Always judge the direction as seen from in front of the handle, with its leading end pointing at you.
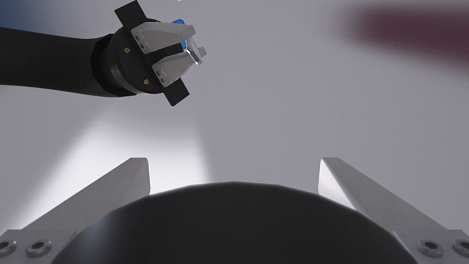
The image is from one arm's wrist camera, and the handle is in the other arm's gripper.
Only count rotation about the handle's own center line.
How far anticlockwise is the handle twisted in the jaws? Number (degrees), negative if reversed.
9

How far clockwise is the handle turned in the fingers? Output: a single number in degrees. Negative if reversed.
-9
